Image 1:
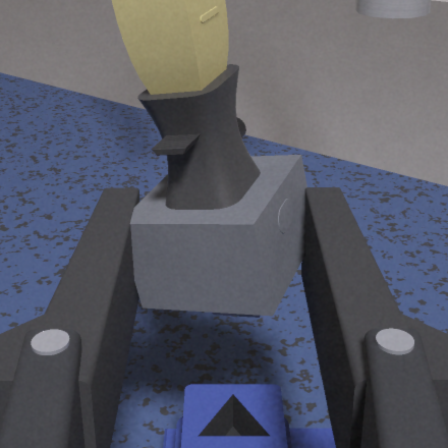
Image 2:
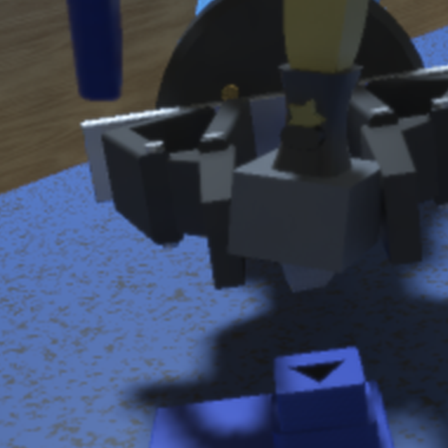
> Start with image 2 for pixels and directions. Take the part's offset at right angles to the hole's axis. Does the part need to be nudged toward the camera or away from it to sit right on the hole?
Away from it
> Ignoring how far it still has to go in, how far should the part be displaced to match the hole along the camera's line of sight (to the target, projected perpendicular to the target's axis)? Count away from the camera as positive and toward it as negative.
+5.5 mm
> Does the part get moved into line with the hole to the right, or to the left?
right
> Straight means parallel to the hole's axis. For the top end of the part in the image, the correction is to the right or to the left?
left
